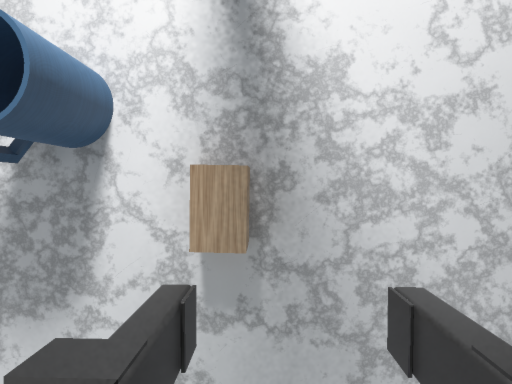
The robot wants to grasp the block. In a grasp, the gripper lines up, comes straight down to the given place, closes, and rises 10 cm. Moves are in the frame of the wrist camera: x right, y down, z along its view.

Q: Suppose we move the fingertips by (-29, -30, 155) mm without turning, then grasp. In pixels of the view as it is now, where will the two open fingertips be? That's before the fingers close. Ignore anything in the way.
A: (200, 210) and (277, 210)

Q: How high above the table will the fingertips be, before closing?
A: 11 mm

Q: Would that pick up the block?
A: No
